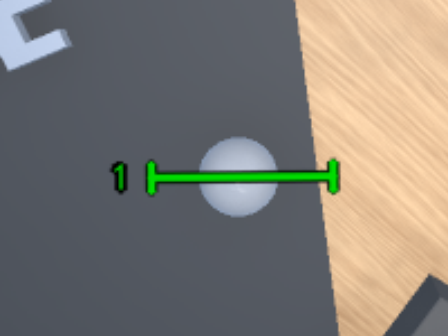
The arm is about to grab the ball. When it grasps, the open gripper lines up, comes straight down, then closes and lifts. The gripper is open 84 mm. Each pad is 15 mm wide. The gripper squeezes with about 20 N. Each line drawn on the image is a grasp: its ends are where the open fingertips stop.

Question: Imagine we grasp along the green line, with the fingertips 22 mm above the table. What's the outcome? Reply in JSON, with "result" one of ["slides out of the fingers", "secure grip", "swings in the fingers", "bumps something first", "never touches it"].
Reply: {"result": "secure grip"}
